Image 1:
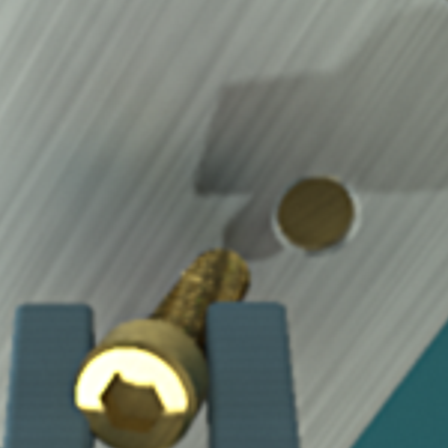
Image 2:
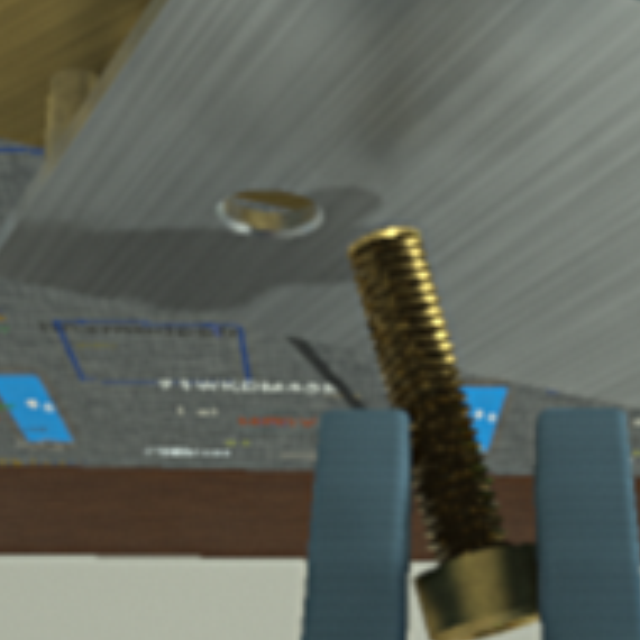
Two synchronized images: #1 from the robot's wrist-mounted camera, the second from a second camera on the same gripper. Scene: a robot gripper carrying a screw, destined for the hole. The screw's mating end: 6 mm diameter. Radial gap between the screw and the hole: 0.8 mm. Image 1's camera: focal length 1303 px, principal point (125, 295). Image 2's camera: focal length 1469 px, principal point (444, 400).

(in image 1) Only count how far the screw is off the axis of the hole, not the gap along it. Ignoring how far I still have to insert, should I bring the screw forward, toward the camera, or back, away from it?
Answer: I should bring it forward.
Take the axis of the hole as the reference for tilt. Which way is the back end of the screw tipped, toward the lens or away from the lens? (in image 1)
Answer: Toward the lens
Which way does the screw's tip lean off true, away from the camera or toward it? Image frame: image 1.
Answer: Away
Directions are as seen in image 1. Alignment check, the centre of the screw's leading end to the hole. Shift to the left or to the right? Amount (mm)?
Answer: Right, 10.1 mm
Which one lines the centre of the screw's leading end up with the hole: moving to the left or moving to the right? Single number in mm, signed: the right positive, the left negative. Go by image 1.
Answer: 10.1
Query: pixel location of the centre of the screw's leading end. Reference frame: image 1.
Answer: (220, 277)
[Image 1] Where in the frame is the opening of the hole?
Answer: (316, 216)
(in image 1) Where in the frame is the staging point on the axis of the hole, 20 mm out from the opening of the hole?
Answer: (346, 300)
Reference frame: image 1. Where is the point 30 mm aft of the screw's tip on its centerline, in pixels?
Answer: (133, 399)
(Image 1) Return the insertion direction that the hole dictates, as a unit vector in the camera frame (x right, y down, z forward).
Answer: [0.01, -0.40, 0.92]
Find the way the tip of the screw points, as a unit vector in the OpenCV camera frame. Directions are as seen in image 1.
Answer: [0.28, -0.31, 0.91]
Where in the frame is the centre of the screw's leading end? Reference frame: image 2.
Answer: (383, 242)
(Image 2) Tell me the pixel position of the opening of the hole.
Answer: (270, 214)
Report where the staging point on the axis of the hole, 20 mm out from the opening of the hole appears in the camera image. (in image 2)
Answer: (260, 453)
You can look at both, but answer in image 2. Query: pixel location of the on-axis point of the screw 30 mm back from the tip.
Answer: (492, 624)
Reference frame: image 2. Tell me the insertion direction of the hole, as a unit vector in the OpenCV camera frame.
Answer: [0.00, -0.94, 0.33]
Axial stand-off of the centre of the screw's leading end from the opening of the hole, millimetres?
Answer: 4.6 mm
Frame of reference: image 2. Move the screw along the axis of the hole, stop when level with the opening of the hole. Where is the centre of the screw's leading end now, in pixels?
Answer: (384, 188)
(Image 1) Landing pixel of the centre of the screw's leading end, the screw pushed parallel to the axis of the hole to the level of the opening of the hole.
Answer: (218, 258)
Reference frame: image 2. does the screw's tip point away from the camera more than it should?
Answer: no
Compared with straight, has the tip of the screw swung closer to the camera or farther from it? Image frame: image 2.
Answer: closer
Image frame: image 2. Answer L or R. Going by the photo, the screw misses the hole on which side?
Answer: R
